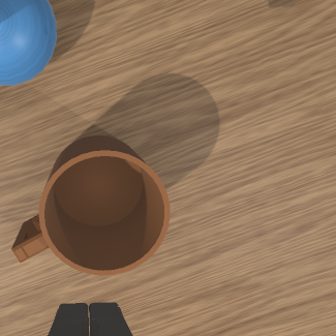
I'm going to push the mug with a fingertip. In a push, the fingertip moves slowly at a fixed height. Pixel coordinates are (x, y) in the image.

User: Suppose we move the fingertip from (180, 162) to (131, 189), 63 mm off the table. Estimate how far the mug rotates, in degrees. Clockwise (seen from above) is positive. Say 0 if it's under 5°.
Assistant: 0
